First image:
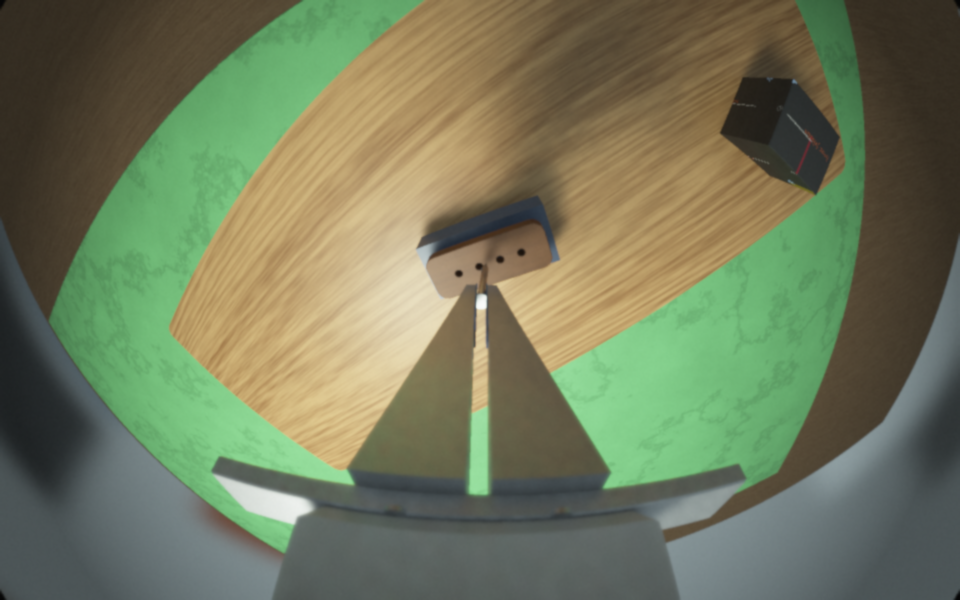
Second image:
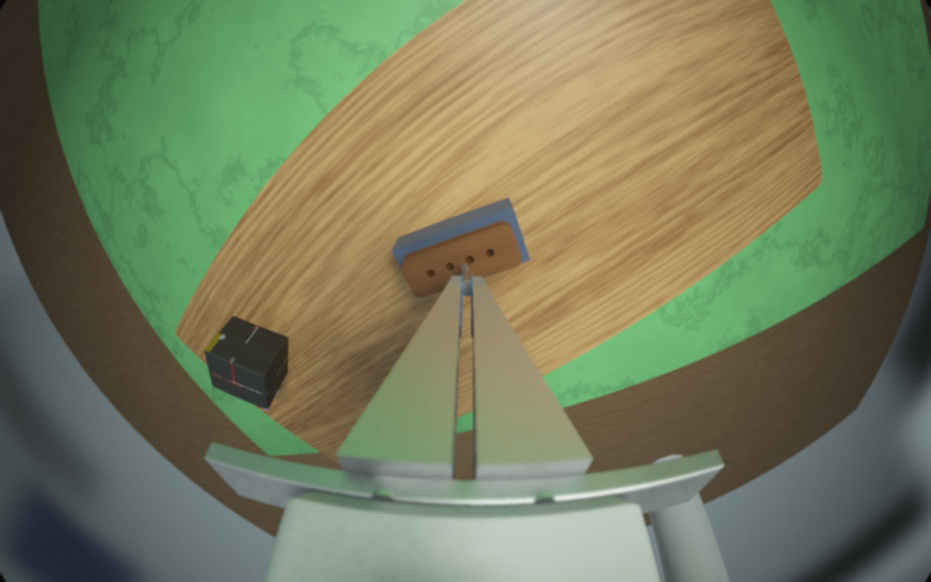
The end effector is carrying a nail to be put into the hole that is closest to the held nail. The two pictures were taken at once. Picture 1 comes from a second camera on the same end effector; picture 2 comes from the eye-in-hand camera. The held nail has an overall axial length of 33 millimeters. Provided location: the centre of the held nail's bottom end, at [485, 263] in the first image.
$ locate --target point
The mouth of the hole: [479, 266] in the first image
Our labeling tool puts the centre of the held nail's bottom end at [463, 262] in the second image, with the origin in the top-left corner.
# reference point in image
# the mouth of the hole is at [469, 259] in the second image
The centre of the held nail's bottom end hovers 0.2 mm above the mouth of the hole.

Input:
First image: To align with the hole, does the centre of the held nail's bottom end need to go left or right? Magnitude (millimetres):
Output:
Left, 3 mm

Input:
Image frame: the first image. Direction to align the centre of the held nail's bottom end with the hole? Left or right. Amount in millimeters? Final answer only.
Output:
Left, 3 mm

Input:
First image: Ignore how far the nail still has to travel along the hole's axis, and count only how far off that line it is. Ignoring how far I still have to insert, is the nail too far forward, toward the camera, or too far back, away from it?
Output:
It's too far forward.

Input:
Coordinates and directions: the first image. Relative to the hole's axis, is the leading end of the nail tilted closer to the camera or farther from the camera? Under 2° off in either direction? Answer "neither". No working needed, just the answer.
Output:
Closer

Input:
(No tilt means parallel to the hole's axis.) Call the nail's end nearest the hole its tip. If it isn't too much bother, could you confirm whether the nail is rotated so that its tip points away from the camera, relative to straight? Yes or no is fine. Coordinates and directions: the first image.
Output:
No

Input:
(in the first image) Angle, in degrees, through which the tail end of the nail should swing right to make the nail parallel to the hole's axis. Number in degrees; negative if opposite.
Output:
4

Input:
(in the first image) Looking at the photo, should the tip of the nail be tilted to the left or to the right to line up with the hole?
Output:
To the left.

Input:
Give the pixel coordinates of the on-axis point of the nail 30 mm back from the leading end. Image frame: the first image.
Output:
[481, 297]

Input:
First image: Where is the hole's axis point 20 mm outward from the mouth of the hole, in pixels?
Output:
[478, 284]

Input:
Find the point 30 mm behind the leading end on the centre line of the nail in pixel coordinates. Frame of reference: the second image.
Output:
[467, 285]

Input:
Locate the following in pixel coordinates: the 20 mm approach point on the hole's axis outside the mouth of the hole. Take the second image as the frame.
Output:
[469, 277]

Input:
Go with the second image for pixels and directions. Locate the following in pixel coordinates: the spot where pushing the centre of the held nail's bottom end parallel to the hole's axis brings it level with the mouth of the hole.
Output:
[463, 262]

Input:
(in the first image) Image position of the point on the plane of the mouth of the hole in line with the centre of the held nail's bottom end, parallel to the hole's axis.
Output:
[485, 263]

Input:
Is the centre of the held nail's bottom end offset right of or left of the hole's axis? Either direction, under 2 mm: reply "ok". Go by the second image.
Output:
Left

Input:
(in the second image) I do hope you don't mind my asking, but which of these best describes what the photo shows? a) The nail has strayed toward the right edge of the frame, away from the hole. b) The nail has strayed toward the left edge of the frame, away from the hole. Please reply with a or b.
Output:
b

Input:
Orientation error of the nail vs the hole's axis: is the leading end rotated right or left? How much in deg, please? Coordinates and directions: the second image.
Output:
Left, 4°
